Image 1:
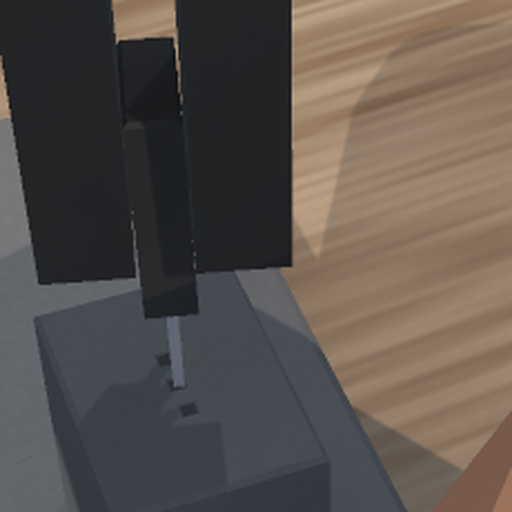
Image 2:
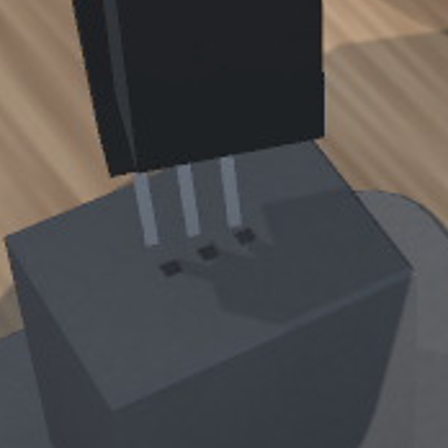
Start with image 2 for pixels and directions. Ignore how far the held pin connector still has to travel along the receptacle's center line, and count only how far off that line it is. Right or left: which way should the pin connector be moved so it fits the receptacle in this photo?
right

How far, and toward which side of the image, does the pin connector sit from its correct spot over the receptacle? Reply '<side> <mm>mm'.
left 0.8mm

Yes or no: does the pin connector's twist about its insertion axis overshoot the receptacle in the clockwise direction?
Yes
